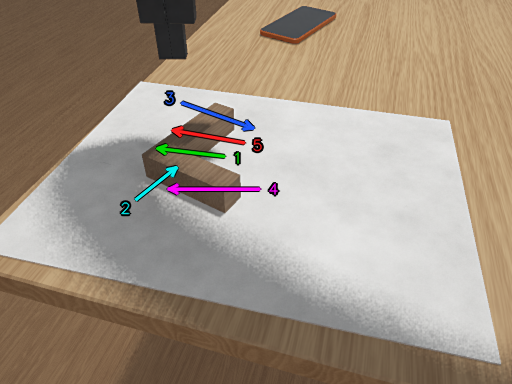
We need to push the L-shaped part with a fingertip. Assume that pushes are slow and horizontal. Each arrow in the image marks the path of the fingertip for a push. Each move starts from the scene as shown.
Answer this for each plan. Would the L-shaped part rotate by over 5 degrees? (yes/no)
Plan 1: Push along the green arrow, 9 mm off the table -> yes
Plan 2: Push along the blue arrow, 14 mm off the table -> yes
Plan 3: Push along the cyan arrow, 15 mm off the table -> no
